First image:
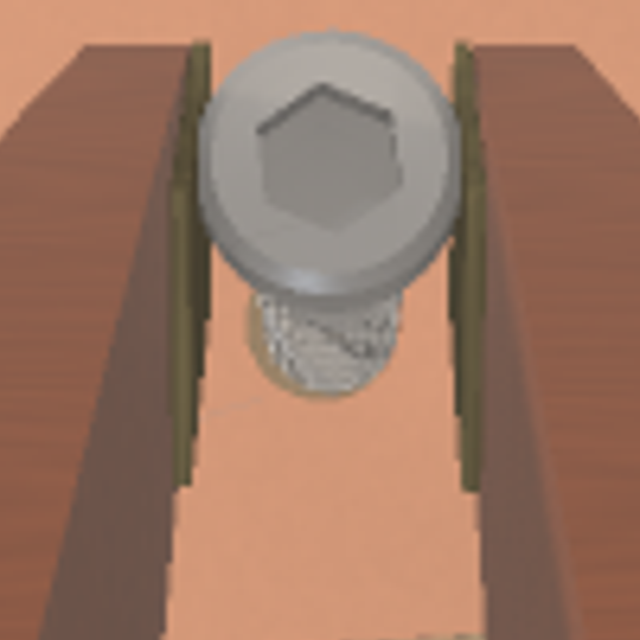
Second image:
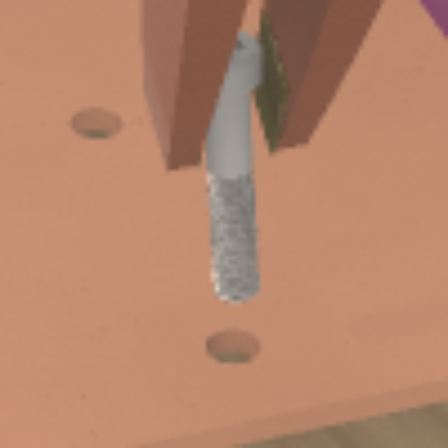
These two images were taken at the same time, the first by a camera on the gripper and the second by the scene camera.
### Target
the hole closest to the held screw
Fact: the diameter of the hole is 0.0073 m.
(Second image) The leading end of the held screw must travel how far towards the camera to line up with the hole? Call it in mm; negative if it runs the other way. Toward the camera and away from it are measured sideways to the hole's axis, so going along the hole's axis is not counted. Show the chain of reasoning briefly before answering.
Tip at (236,289), hole at (233,346)
Gap along the axis ≈ 10.3 mm
Pushed straight in, it lands at (234,353)
Its miss has a component of 6.4 px nearer to the camera
Scale that way ≈ 4.75 px/mm
Offset = 6.4 / 4.75 = 1.3 mm
So: -1.3
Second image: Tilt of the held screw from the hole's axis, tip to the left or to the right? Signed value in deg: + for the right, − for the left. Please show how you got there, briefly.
Tip at (236,289)
30 mm back along its center line: (226,92)
If it were straight, that would be at (245,96)
The difference has a component of 19.6 px to the left
At about 8.07 px/mm, that's 19.6 / 8.07 = 2.4 mm
Its top leans asin(2.4 / 30) = 5° that way, so its tip points to the right
So: 5
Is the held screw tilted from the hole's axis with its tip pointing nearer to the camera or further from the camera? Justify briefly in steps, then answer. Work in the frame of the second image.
Tip at (236,289)
30 mm back along its center line: (226,92)
If it were straight, that would be at (245,96)
The difference has a component of 3.9 px further from the camera
At about 4.65 px/mm, that's 3.9 / 4.65 = 0.8 mm
Its top leans asin(0.8 / 30) = 2° that way, so its tip points nearer to the camera
So: Nearer
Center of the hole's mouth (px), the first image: (322,323)
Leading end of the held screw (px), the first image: (331,328)
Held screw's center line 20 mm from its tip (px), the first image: (330,246)
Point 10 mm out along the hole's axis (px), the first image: (336,299)
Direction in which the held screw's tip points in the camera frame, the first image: [0.06, 0.21, 0.98]
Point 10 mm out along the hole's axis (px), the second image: (235,285)
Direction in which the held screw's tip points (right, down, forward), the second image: [0.05, 0.76, 0.64]
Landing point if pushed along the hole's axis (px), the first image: (316,352)
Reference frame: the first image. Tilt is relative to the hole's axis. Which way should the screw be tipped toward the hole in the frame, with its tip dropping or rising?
rising
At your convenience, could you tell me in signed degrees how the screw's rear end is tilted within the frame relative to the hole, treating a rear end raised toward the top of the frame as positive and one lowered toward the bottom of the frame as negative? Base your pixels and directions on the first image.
+3°
